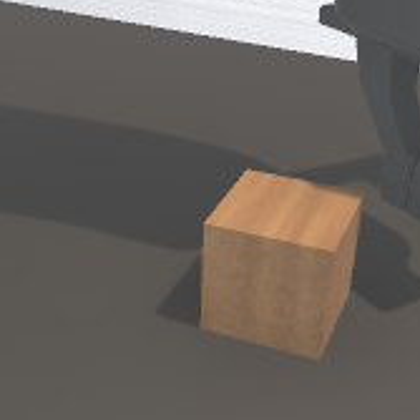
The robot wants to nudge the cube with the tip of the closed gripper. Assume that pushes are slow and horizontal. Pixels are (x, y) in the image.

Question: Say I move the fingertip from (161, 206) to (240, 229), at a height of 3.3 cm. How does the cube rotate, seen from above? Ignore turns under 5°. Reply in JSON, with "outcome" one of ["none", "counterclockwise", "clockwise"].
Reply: {"outcome": "counterclockwise"}
